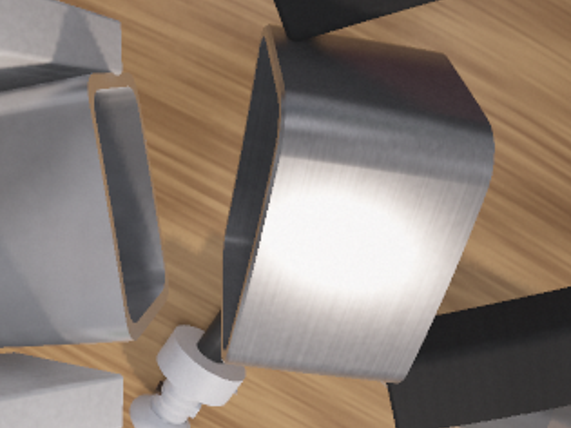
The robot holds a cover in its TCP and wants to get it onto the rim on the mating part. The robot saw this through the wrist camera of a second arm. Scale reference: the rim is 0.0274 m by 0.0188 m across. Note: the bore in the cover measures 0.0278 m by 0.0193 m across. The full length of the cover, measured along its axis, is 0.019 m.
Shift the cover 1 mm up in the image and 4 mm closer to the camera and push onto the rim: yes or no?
No. That move goes the wrong way. Swing the cover's rear end 14° up in the image and 15° closer to the camera, pivoting on its leading end. Turn it 25° clockwise, as seen from its rear end. Move the cover 1 mm up in the image and 4 mm farther from the camera. Then push it straight on.

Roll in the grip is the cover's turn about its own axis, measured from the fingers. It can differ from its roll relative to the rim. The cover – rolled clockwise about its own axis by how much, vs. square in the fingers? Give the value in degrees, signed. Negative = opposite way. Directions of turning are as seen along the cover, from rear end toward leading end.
-14

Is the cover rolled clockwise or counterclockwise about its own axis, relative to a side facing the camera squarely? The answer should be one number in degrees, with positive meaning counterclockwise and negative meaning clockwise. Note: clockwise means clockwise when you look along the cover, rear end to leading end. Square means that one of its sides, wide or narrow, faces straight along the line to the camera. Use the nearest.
33

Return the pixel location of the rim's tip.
(133,198)

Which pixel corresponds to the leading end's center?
(246,194)

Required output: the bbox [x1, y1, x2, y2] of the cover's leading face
[220, 11, 286, 381]

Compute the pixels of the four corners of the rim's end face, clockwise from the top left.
(83,73), (134,72), (170,295), (130,348)

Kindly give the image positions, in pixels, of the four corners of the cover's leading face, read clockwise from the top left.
(263,11), (286,109), (220,381), (220,248)

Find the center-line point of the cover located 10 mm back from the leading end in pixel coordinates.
(342,207)

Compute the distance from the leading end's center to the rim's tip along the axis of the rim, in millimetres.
13

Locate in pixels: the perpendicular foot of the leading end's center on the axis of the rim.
(250,183)

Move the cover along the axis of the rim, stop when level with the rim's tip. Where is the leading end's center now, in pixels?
(124,209)
